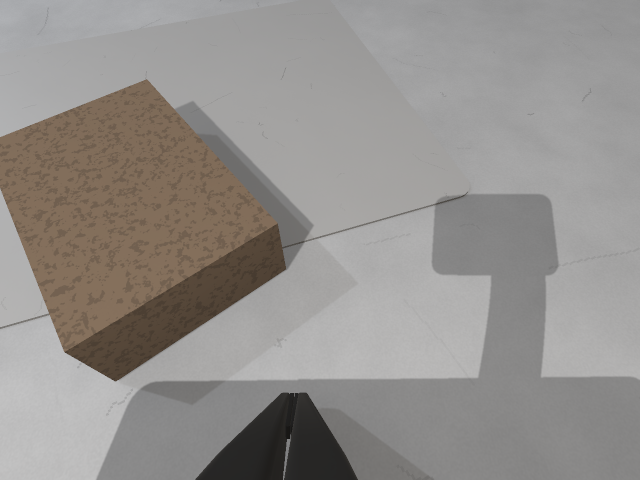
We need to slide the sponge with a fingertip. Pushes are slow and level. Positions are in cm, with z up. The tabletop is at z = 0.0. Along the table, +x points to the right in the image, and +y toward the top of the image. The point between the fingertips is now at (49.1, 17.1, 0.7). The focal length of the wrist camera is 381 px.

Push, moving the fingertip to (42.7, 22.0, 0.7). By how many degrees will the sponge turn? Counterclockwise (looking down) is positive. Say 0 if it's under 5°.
-14
